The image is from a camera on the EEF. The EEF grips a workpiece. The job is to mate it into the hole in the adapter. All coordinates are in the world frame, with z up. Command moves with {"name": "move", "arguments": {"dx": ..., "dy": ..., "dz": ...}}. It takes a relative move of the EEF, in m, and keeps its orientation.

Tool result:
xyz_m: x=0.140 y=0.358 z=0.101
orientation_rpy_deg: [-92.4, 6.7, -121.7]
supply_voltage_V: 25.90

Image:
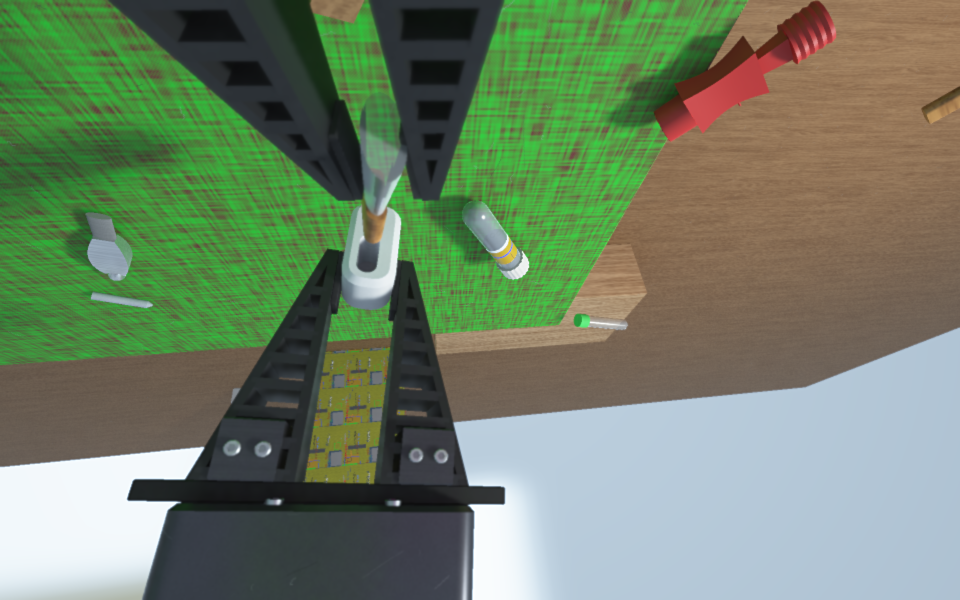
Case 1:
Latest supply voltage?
25.90 V

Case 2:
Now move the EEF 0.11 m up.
{"name": "move", "arguments": {"dx": 0.000, "dy": 0.000, "dz": 0.110}}
